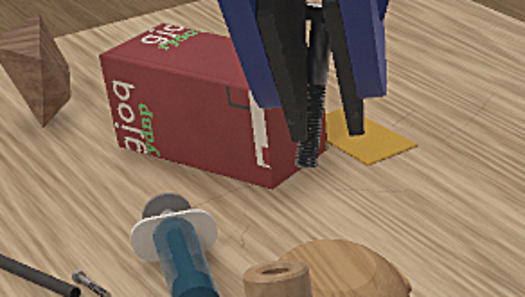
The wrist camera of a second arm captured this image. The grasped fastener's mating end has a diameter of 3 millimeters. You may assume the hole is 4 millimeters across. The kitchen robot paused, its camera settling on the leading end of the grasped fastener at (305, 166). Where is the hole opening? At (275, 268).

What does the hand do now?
Swing the grasped fastener's rear end 14 degrees left, pivoting on its tip. Shift the grasped fastener 6 mm left and 9 mm toward the camera. Then slide it straight in.
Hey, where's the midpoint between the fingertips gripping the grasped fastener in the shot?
(327, 66)
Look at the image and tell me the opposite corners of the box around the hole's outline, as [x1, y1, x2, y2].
[259, 264, 290, 273]
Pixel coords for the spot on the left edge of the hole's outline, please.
(259, 270)
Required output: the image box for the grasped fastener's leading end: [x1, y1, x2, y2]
[294, 163, 317, 168]
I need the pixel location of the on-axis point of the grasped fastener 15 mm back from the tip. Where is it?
(319, 44)
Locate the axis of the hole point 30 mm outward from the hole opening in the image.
(237, 13)
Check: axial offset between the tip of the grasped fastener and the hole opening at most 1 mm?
No
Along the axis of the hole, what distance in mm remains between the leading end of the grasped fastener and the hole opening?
10 mm
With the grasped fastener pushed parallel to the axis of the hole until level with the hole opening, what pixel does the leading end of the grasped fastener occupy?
(316, 244)
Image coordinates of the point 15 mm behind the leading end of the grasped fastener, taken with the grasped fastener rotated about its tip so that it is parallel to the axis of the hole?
(290, 43)
